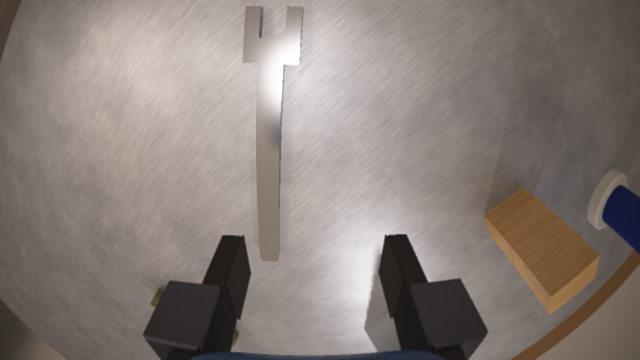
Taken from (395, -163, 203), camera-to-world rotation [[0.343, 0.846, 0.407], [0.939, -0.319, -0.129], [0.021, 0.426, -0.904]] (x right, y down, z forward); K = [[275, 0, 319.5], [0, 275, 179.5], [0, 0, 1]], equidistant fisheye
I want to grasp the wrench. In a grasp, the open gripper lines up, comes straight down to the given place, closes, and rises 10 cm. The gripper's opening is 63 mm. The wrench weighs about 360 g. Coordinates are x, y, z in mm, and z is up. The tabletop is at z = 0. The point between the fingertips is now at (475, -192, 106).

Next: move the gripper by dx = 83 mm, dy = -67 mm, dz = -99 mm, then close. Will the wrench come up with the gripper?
No

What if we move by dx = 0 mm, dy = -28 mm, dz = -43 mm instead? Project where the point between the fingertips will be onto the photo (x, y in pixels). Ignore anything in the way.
(271, 222)

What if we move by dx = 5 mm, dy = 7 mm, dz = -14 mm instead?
(331, 242)

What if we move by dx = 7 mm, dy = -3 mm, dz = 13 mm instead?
(313, 287)

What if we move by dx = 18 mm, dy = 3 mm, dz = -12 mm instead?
(330, 263)
